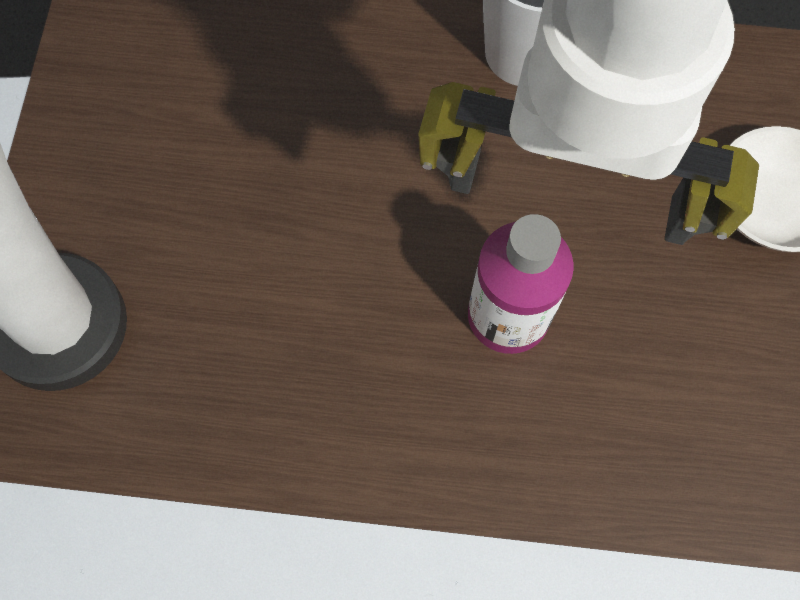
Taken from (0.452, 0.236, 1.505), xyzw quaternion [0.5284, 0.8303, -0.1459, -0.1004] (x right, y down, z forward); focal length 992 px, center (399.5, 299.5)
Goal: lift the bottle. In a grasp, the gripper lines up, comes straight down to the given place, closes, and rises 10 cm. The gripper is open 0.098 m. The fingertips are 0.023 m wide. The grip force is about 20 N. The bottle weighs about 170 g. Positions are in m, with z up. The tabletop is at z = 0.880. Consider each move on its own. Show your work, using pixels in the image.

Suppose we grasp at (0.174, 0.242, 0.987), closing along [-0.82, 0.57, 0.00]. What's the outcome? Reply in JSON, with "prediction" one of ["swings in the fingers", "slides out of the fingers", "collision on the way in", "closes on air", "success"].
Open fingertips: (529, 247) and (669, 170)
Their height above the table: 0.107 m
Way in: a finger hits the bottle at (514, 223).
Answer: {"prediction": "collision on the way in"}

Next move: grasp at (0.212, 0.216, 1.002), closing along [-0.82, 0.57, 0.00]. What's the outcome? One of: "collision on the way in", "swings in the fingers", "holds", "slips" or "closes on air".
Open fingertips: (462, 275) and (610, 194)
Their height above the table: 0.122 m
Way in: clear.
The fingers overlap it by 0.004 m from their tips.
Width at the pads: 0.027 m
Once gripped, the pads press on it head-on.
Weight: about 170 g
Center of mass: (518, 285), 0.002 m horizontally from the middle of where it's gripped
The pads can hold that.
Answer: holds

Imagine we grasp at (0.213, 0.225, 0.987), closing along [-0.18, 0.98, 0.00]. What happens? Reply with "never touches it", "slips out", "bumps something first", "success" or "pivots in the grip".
Open fingertips: (464, 232) and (633, 273)
Their height above the table: 0.107 m
Way in: clear.
The fingers overlap it by 0.020 m from their tips.
Width at the pads: 0.029 m
Once gripped, the pads press on it head-on.
Weight: about 170 g
Center of mass: (518, 285), 0.002 m horizontally from the middle of where it's gripped
The pads can hold that.
Answer: success

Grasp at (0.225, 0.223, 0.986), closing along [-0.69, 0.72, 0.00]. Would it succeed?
Open fingertips: (455, 296) and (616, 245)
Their height above the table: 0.106 m
Way in: clear.
The fingers overlap it by 0.020 m from their tips.
Width at the pads: 0.027 m
Once gripped, the pads press on it head-on.
Weight: about 170 g
Center of mass: (518, 285), 0.007 m horizontally from the middle of where it's gripped
The pads can hold that.
Answer: Yes

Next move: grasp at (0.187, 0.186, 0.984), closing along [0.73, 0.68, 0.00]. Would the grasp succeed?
Open fingertips: (474, 122) and (532, 266)
Their height above the table: 0.104 m
Way in: a finger hits the bottle at (524, 258).
Answer: No.
